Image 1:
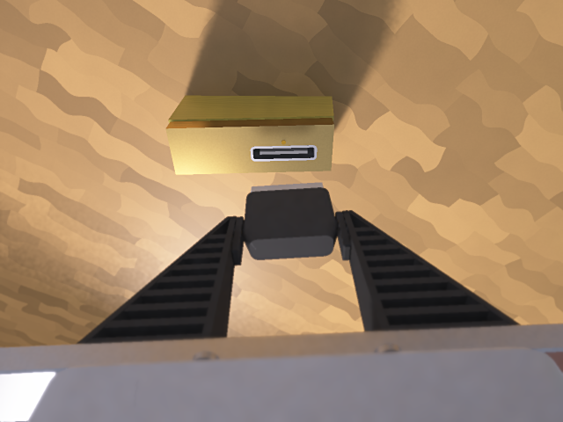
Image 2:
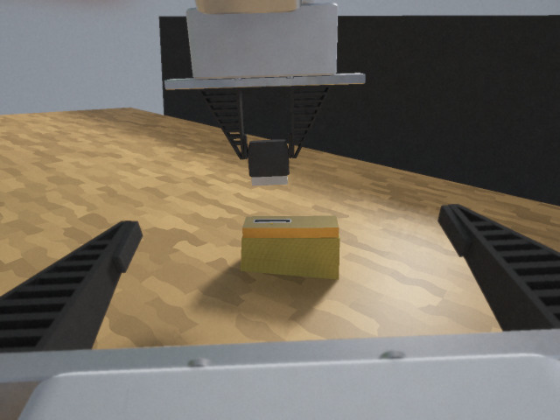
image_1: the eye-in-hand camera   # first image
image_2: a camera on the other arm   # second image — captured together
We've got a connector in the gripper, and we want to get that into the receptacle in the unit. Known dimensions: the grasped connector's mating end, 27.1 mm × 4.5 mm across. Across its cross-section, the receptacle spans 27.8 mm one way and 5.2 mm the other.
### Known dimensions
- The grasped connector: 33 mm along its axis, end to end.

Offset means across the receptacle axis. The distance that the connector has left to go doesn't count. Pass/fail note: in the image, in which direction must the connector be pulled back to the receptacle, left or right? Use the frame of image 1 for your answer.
Left
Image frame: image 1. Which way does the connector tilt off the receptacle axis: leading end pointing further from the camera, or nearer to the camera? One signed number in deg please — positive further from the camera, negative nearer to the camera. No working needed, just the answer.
-2
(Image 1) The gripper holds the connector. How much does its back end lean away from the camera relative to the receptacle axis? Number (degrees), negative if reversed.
+2
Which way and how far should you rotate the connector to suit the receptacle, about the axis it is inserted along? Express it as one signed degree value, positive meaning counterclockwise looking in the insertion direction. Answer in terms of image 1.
-2°
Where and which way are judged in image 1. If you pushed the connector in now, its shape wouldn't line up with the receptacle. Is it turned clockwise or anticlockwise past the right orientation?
It's turned anticlockwise past it.
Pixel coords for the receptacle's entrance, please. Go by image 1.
[283, 153]
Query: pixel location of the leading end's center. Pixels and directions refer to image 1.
[286, 188]
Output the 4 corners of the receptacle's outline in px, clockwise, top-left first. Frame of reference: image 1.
[252, 148], [314, 147], [314, 157], [253, 159]
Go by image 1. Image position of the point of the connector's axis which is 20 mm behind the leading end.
[289, 221]
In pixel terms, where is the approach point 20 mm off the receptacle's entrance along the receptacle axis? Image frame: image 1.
[284, 174]
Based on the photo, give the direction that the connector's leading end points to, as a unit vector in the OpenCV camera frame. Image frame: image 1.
[-0.03, -0.61, 0.80]
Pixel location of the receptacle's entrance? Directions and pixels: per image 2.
[272, 220]
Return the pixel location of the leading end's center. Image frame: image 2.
[270, 184]
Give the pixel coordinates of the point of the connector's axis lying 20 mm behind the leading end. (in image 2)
[268, 158]
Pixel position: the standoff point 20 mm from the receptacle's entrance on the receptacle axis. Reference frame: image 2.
[271, 197]
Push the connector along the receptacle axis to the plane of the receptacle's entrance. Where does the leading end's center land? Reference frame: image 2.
[271, 220]
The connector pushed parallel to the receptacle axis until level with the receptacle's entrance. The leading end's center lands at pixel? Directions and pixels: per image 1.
[285, 154]
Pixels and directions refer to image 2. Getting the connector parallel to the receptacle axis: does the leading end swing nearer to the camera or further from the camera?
further
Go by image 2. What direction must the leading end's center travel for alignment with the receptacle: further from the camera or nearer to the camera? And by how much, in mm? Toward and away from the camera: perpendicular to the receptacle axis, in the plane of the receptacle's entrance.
0.7 mm nearer
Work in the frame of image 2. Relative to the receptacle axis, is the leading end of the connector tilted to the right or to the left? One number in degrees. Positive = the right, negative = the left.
+1
